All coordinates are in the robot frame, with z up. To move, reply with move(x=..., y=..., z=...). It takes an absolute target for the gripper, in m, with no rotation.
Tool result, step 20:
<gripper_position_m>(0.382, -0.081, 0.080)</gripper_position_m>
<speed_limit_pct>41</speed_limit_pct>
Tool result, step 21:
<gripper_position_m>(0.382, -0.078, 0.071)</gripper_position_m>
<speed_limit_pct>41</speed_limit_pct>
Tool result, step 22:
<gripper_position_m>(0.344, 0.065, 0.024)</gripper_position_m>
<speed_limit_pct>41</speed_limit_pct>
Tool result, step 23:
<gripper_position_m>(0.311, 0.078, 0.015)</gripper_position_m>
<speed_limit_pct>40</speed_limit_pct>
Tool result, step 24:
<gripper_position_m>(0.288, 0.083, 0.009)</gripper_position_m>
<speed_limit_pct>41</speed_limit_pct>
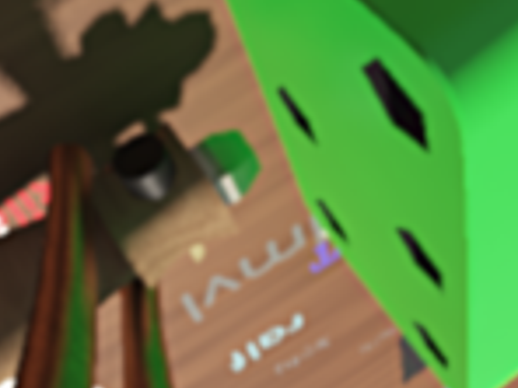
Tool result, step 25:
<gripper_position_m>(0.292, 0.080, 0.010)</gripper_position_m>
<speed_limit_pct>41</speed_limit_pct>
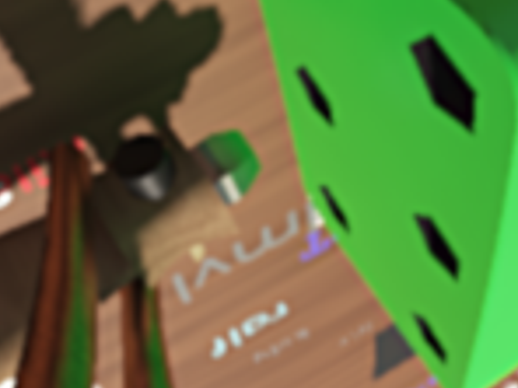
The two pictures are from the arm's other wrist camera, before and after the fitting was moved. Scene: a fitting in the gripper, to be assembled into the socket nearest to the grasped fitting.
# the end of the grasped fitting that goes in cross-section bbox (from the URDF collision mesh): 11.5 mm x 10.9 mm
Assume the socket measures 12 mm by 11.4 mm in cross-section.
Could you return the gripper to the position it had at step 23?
move(x=0.311, y=0.078, z=0.015)
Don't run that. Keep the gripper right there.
move(x=0.292, y=0.080, z=0.010)
